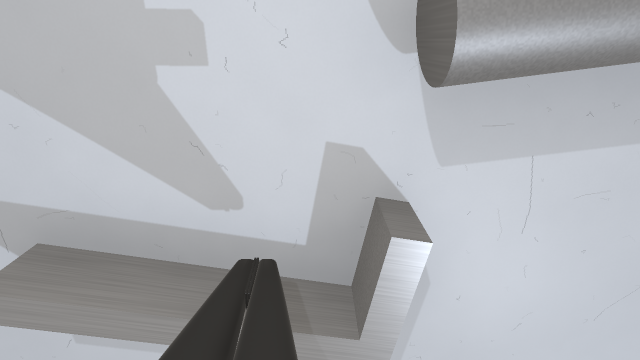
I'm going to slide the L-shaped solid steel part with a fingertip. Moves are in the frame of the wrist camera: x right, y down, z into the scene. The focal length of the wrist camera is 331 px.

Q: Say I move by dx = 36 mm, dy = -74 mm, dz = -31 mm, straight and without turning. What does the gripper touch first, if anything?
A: Nothing

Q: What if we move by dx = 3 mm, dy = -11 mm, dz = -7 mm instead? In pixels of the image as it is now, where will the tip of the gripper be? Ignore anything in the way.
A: (263, 241)
